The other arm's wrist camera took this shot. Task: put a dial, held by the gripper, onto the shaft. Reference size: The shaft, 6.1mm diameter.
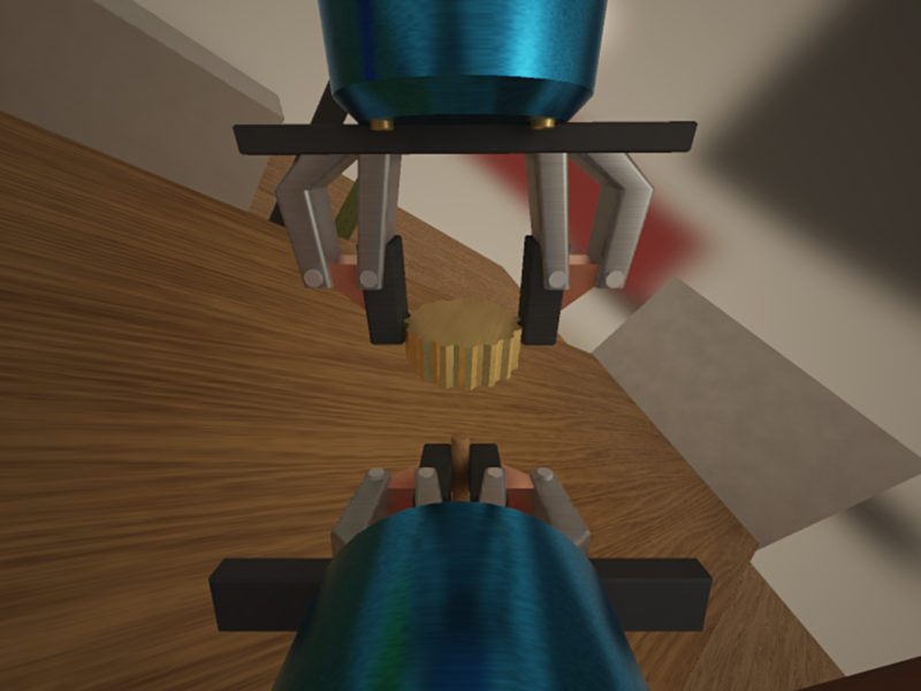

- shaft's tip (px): [460, 435]
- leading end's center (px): [462, 357]
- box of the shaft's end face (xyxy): [451, 431, 469, 440]
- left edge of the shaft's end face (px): [451, 435]
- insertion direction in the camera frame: [0.01, 0.97, 0.24]
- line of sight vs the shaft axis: 61°
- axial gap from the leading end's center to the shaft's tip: 27.0 mm
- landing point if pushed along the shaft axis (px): [462, 433]
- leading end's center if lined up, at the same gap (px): [459, 358]
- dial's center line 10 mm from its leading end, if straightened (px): [462, 327]
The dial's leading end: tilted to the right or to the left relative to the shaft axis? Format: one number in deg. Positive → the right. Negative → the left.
-1
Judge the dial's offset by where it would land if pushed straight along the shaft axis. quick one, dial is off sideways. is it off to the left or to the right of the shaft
to the right
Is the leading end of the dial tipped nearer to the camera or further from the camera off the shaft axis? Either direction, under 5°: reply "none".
further
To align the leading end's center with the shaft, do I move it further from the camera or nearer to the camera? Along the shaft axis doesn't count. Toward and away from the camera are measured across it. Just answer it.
nearer
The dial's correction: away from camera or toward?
Toward the camera.
